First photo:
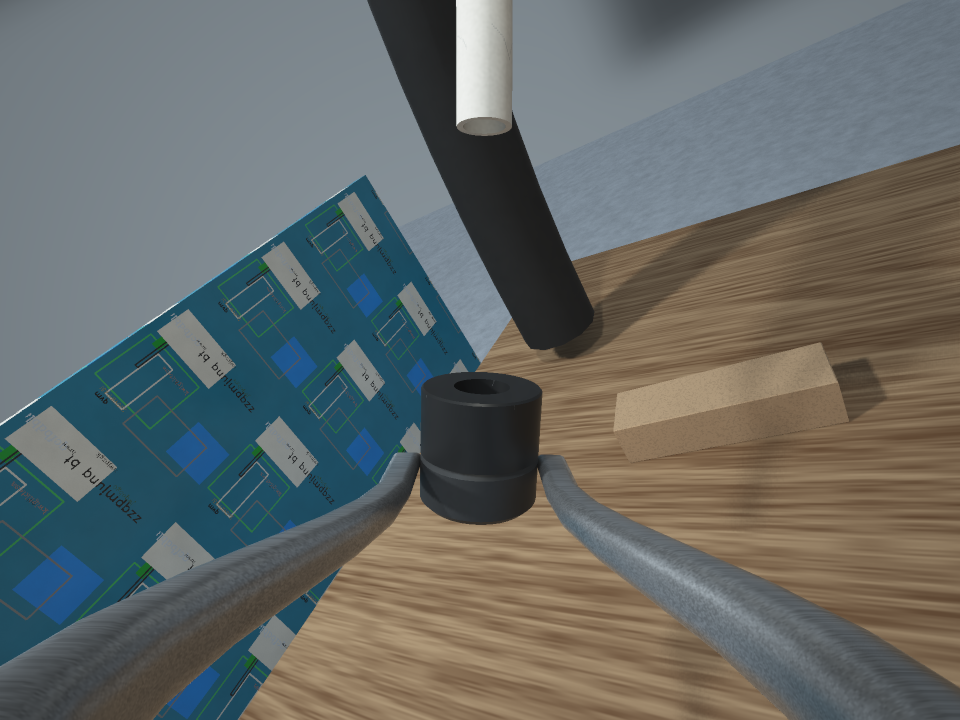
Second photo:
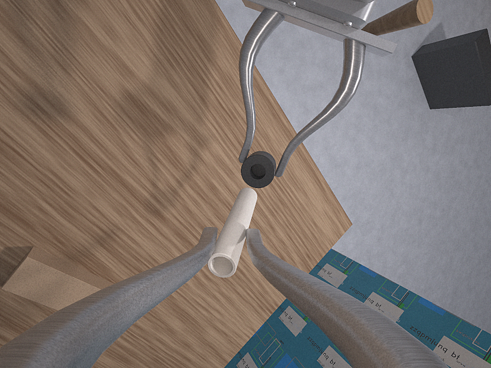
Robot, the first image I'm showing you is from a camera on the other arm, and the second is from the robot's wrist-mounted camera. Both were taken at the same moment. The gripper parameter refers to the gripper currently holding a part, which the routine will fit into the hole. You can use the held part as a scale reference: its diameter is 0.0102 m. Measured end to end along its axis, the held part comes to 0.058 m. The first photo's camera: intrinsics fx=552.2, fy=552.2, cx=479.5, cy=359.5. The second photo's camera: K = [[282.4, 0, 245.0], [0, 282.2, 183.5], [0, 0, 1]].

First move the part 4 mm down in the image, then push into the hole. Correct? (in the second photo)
No. That move goes the wrong way. Tilt the part's rear end 9° up in the image, pivoting on its leading end. Move the part 4 mm up in the image. Then guide it straight in.
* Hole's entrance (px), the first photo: (481,386)
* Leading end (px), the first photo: (484,126)
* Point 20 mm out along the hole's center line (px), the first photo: (485,283)
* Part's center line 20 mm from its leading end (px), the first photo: (484,13)
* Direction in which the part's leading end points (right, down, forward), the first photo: [0.00, 1.00, 0.08]
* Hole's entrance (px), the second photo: (257,171)
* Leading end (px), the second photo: (247,196)
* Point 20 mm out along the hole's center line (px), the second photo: (254,177)
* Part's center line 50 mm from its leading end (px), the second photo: (227,251)
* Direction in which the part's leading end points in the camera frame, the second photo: [0.16, -0.37, 0.92]
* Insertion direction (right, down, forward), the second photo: [0.15, -0.22, 0.96]
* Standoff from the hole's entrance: 48 mm
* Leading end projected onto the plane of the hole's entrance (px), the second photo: (257,177)
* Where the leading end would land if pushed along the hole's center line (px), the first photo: (475,380)
